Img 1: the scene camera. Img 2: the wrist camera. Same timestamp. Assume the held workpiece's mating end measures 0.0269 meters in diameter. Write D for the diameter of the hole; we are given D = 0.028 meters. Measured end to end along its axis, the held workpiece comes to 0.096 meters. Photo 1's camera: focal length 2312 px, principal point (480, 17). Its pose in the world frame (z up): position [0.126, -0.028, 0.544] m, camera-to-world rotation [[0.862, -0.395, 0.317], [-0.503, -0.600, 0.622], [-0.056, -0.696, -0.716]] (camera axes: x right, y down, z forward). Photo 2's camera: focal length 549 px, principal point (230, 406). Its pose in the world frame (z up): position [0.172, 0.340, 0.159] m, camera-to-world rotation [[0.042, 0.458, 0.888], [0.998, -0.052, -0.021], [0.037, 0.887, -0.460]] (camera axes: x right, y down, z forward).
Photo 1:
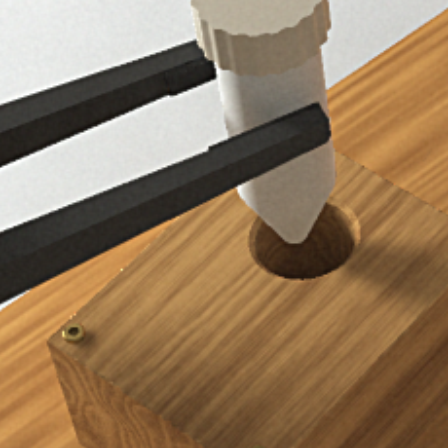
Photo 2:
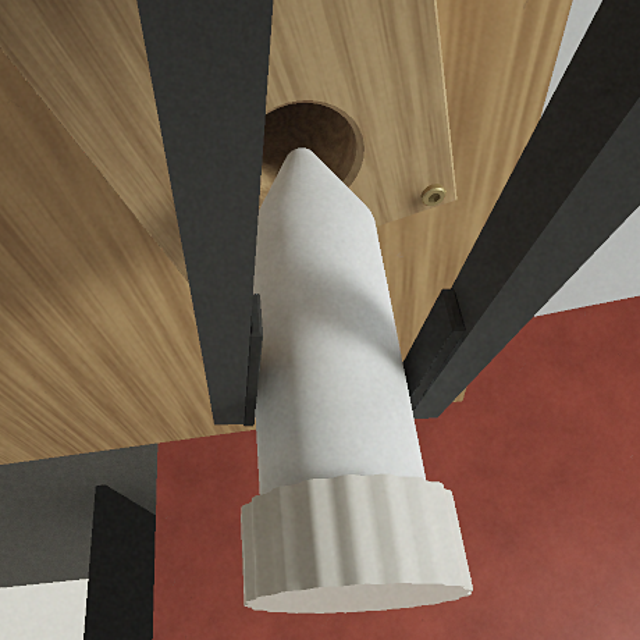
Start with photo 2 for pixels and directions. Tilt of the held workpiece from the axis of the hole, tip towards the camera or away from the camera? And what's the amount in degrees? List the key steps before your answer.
Tip at (300, 160)
50 mm back along its center line: (322, 344)
If it were straight, that would be at (325, 342)
The difference has a component of 2.1 px away from the camera
At about 2.9 px/mm, that's 2.1 / 2.9 = 0.7 mm
Its rear end leans asin(0.7 / 50) = 1° that way, so its tip points towards the camera
Answer: 1° towards
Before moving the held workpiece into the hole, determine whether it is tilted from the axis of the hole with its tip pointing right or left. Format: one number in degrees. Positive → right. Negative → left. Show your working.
Tip at (300, 160)
50 mm back along its center line: (322, 344)
If it were straight, that would be at (325, 342)
The difference has a component of 2.7 px left
At about 5.4 px/mm, that's 2.7 / 5.4 = 0.5 mm
Its rear end leans asin(0.5 / 50) = 1° that way, so its tip points right
Answer: 1
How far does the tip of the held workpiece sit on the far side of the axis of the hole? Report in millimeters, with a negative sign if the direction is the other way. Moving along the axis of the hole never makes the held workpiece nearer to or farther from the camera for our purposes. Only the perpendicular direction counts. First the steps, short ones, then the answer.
Photo 2: tip at (300, 160), hole at (297, 163)
Photo 1: tip at (295, 234), hole at (304, 236)
Let g be the gap along the axis, d the offset away from photo 2's camera, and s the offset to the right in photo 2
s ≈ 0.7 mm
In photo 2 it looks -0.4 mm out along the axis: 0.64 g + 0.77 d = -0.4
In photo 1 it looks -2.4 mm across the axis (right is positive): 0.87 d - 0.5 s = -2.4
Solving: g = 2.2 mm, d = -2.4 mm
Answer: -2.4
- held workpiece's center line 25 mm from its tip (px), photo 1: (286, 175)
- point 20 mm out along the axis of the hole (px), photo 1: (296, 189)
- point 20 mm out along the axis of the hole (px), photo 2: (305, 225)
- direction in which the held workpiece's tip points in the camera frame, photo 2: [-0.03, -0.89, 0.45]
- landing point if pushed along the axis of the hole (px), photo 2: (299, 154)
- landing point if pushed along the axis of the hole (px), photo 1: (296, 239)
